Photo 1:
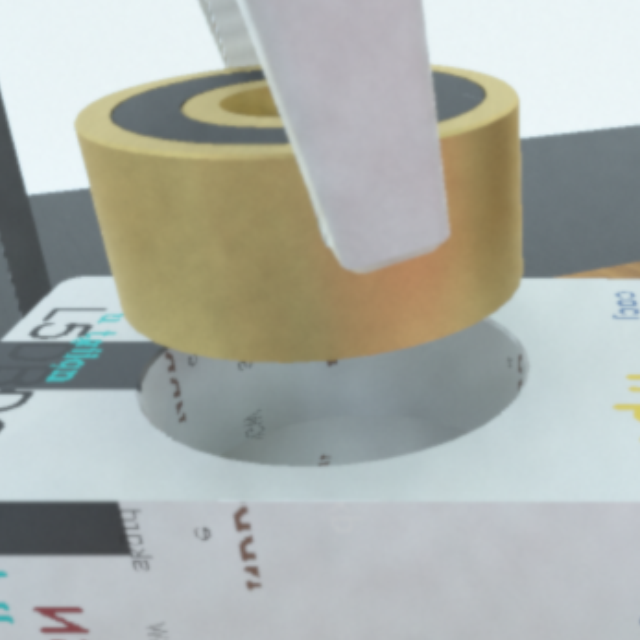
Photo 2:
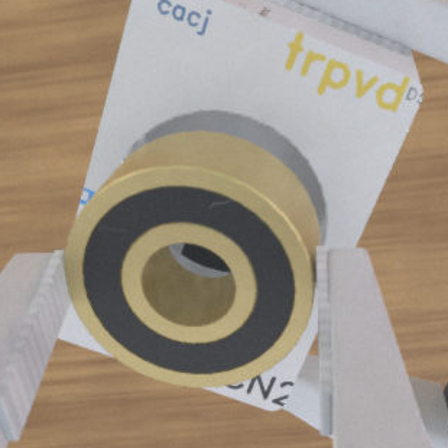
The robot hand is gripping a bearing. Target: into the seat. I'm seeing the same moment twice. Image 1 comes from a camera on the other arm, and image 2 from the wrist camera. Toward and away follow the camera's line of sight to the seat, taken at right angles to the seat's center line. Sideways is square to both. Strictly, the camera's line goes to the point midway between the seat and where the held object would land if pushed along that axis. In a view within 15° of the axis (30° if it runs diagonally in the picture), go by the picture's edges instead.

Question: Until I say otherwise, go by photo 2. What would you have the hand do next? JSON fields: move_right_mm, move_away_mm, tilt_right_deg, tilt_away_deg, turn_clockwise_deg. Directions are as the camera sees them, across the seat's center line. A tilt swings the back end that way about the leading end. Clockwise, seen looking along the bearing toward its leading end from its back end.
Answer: {"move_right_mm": 0.1, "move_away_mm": -0.2, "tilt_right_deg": 0, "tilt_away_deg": -1, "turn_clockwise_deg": 0}
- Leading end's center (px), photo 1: [327, 277]
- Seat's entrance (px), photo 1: [338, 365]
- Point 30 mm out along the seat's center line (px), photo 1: [305, 61]
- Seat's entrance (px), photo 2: [219, 217]
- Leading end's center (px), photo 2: [209, 239]
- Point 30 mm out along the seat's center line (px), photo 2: [186, 292]
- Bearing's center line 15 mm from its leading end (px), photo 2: [191, 279]
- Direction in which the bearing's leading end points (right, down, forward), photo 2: [0.06, -0.47, 0.88]
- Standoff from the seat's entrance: 10 mm
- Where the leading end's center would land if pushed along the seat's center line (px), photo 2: [218, 218]
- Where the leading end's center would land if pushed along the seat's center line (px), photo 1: [336, 364]
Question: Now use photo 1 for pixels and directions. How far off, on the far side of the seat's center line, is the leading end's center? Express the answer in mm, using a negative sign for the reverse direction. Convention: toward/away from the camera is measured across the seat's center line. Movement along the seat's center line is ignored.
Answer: 0
